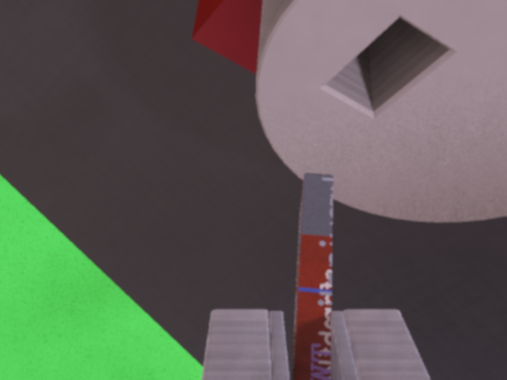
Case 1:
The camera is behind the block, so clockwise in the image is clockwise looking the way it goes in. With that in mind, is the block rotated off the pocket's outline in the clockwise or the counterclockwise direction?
It's rotated off in the counterclockwise direction.

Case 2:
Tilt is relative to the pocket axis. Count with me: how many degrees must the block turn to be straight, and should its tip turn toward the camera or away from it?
2 degrees, away from the camera.

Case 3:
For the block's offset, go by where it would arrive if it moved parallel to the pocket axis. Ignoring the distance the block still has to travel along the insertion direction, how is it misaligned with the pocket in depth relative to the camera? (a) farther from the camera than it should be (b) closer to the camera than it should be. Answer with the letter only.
a

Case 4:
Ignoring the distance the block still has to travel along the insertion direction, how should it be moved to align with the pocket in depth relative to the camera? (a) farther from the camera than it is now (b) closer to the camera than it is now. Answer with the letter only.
b

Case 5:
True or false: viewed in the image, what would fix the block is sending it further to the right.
True

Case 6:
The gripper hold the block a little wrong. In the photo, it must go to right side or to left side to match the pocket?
Right side

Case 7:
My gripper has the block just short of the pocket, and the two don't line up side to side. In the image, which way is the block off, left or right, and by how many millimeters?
Left, 15.1 mm
